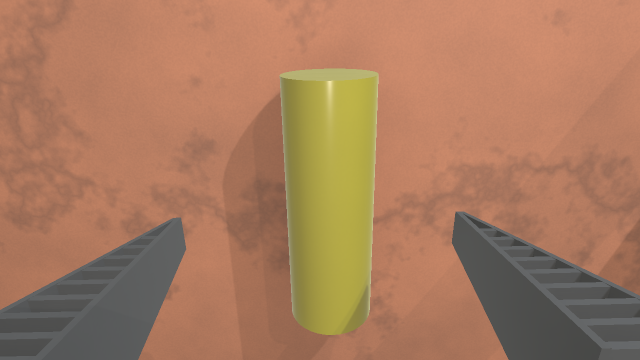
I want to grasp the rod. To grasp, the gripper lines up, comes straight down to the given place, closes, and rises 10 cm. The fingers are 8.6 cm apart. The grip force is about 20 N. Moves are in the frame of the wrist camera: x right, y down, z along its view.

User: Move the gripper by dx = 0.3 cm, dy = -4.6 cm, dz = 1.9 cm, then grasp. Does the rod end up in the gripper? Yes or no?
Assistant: Yes

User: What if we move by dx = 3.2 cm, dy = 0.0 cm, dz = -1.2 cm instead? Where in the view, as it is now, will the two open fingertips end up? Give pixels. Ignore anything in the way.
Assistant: (279, 239) and (577, 232)

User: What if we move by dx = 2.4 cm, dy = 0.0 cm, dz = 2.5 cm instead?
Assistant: (269, 224) and (494, 219)
